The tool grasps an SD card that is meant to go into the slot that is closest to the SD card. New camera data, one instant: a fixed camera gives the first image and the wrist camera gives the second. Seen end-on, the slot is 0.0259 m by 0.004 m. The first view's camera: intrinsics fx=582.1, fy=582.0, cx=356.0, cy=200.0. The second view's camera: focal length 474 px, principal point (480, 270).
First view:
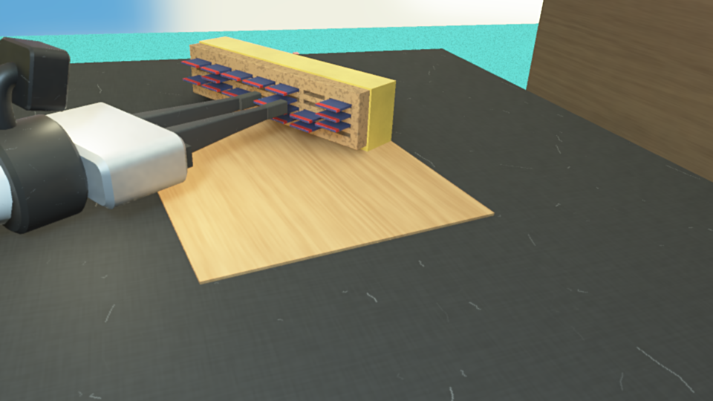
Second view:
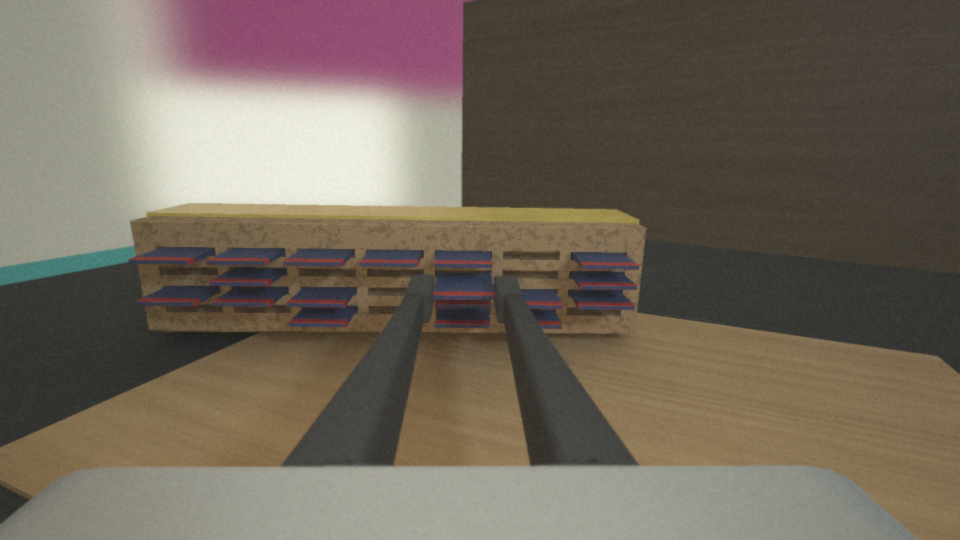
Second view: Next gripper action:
It's lined up and straight, so push it straight in.

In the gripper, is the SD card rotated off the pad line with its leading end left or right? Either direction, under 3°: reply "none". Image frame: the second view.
none
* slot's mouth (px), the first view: (289, 96)
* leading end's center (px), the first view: (287, 97)
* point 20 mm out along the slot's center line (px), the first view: (273, 101)
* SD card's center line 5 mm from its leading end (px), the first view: (284, 98)
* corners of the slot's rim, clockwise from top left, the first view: (279, 91), (299, 98), (299, 102), (279, 95)
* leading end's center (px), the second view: (464, 274)
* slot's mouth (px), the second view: (463, 273)
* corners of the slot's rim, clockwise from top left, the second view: (435, 269), (491, 269), (491, 278), (435, 277)
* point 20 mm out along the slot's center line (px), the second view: (463, 286)
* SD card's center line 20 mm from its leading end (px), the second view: (464, 288)
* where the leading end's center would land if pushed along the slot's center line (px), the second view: (464, 273)
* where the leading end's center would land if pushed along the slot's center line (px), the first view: (289, 96)

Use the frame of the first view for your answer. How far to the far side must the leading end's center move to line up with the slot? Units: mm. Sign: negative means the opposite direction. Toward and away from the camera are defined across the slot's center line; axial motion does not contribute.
+0.4

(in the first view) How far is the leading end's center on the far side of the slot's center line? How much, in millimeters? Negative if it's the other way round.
-0.4
